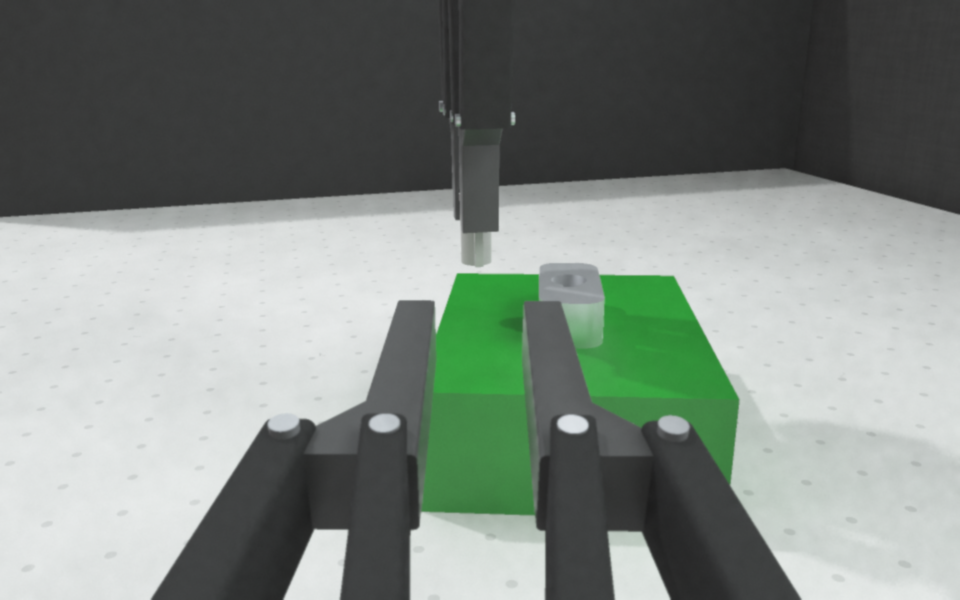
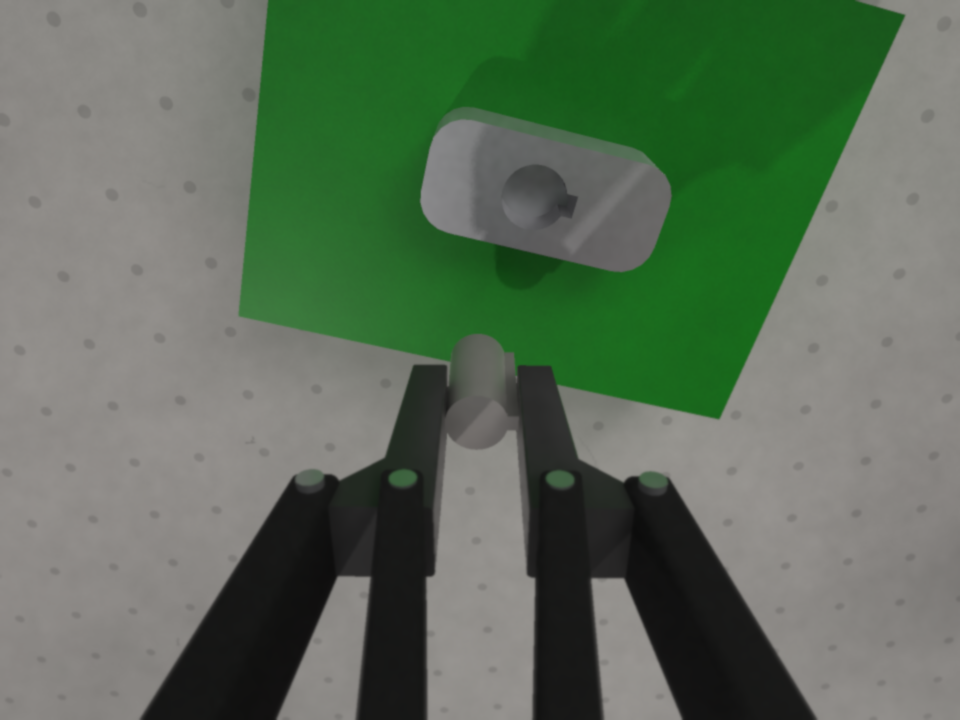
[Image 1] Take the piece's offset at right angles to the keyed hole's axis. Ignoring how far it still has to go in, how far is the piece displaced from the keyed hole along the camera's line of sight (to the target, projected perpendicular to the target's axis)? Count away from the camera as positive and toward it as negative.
+4.6 mm
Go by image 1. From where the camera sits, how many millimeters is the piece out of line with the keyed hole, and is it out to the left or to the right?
39.8 mm, to the left
